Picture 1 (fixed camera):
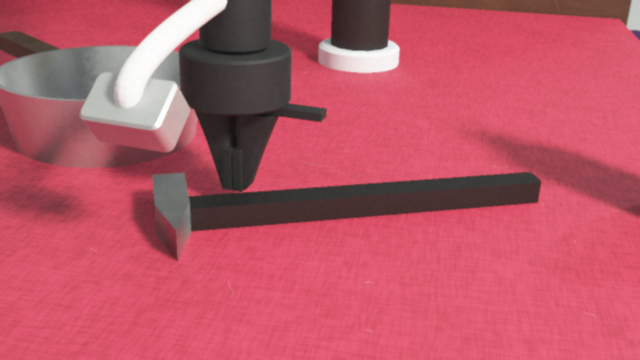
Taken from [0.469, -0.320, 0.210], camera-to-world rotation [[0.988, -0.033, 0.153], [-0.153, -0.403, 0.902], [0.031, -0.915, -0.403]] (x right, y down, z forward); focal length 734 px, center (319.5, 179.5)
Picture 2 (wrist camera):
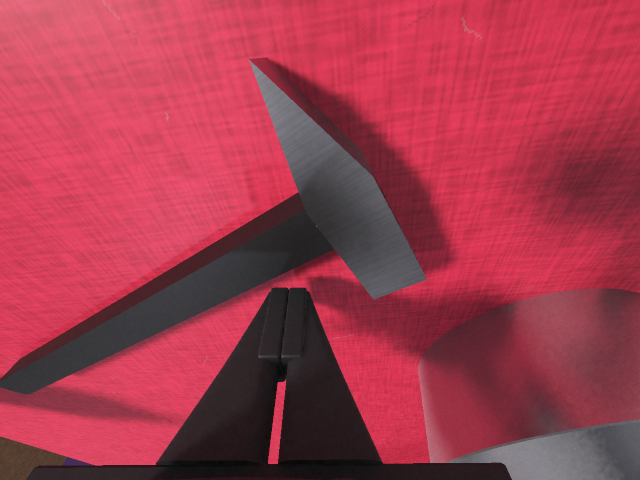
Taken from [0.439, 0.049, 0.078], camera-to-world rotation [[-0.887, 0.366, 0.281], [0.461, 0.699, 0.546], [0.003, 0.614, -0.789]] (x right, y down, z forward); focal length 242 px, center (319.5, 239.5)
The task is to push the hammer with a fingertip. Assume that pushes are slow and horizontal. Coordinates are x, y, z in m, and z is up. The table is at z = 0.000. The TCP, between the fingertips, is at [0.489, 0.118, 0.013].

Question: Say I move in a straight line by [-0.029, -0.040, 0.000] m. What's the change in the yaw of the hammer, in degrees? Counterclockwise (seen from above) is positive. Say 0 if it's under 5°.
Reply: -32

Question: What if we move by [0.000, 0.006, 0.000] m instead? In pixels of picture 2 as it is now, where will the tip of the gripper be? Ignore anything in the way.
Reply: [298, 309]

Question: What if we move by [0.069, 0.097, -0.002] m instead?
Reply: [281, 400]

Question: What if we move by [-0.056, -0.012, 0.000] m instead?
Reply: [413, 232]

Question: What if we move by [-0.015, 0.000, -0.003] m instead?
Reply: [321, 285]
